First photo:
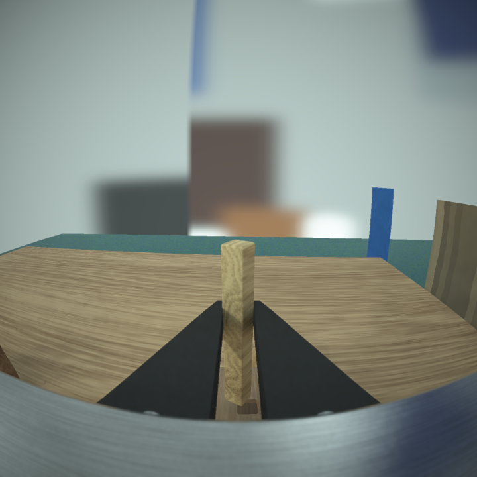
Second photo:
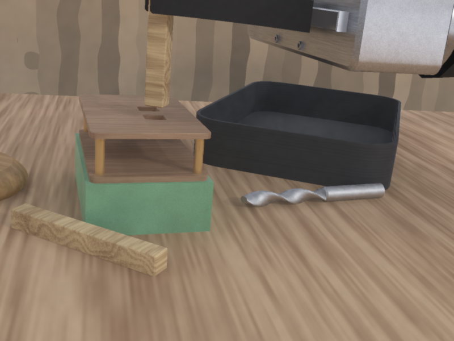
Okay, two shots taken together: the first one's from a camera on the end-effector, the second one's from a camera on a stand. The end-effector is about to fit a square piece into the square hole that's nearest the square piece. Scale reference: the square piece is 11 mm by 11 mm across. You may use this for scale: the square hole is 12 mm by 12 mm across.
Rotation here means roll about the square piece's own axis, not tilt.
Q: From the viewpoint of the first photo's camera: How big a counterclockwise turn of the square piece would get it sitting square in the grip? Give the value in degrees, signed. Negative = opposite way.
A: 31
